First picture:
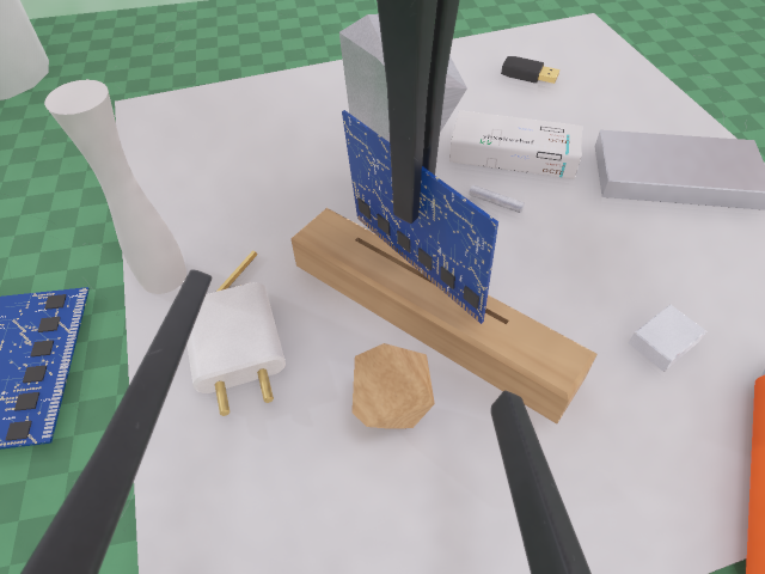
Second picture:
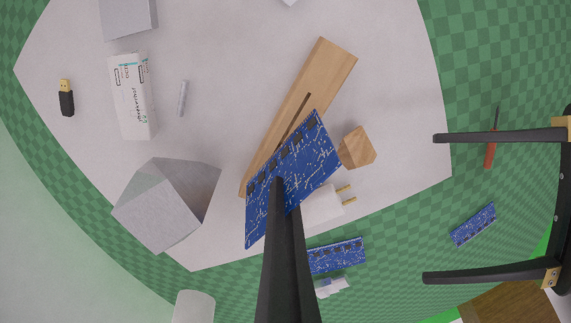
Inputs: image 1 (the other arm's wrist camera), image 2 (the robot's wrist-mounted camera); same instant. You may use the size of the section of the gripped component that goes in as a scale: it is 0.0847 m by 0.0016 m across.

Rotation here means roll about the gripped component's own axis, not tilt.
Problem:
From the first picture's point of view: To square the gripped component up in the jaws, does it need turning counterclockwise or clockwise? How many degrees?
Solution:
counterclockwise, 12°
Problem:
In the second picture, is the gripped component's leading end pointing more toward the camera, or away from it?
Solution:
away
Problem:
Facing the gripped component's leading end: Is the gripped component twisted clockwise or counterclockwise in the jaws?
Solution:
counterclockwise
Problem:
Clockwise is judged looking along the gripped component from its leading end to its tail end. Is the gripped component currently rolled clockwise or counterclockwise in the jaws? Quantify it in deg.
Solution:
counterclockwise, 12°
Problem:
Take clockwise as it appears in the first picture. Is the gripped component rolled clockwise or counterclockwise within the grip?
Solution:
clockwise
